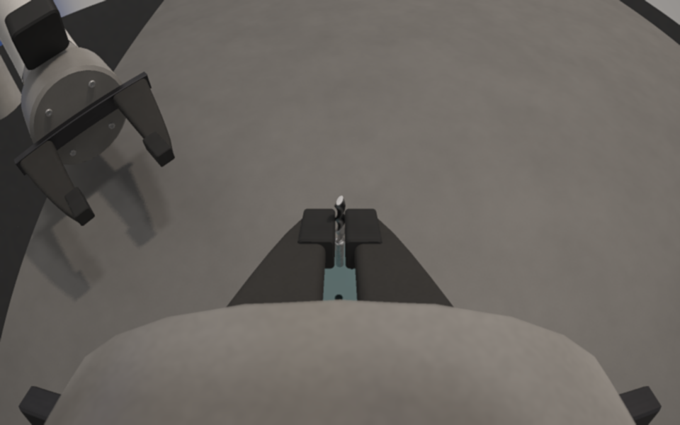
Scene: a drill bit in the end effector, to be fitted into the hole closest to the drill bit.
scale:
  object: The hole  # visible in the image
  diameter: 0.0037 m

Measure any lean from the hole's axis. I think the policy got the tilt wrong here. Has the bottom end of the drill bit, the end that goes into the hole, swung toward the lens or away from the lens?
away
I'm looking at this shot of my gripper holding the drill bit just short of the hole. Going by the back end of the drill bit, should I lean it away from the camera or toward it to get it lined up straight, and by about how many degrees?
Away from the camera, 10°
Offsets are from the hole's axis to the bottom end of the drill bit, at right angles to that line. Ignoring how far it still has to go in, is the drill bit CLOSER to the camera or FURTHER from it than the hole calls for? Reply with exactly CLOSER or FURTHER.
CLOSER
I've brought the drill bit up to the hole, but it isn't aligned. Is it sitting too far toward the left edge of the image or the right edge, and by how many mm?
The right edge, 2.0 mm
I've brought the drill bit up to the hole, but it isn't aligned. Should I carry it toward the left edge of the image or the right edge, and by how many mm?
The left edge, 2.0 mm
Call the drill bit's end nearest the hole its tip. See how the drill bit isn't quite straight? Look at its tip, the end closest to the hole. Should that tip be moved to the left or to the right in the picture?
Right
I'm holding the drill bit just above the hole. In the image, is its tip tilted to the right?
No
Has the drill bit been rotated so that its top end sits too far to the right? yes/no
yes
